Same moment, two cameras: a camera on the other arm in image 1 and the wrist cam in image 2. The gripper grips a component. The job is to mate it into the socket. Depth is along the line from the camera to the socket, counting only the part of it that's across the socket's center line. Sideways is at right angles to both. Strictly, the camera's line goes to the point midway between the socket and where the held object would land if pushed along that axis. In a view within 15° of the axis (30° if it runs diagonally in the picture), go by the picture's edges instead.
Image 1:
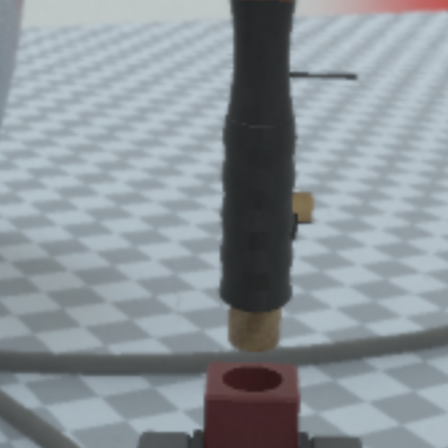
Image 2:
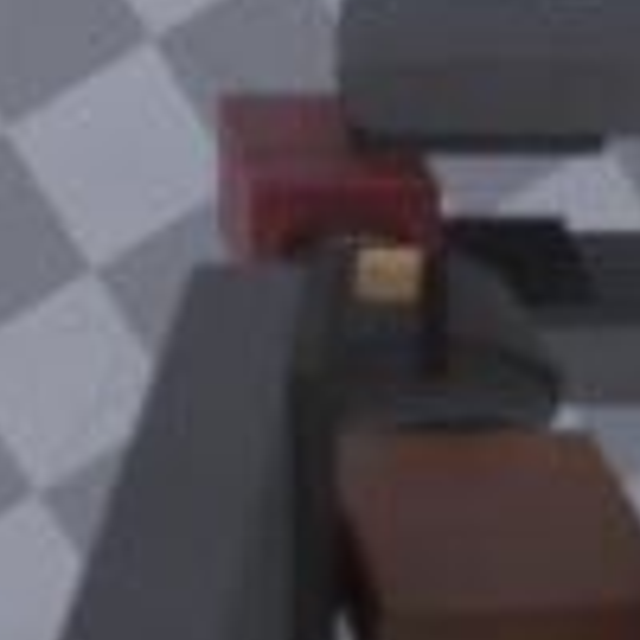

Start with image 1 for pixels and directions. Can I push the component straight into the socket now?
Yes. It's lined up and straight, so slide it straight in.

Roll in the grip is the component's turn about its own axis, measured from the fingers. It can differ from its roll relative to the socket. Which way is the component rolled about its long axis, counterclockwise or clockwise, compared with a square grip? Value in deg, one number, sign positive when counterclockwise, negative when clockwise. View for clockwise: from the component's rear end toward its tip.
0.0
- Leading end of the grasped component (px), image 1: (254, 341)
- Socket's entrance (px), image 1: (252, 378)
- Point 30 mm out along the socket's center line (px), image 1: (260, 85)
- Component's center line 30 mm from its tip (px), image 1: (262, 43)
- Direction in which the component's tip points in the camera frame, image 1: [-0.02, 0.99, 0.12]
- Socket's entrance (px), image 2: (346, 259)
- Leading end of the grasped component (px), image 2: (360, 278)
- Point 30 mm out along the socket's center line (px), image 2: (421, 426)
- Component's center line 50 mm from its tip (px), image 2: (512, 608)
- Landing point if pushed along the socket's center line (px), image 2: (351, 258)
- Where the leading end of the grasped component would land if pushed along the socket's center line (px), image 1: (252, 379)
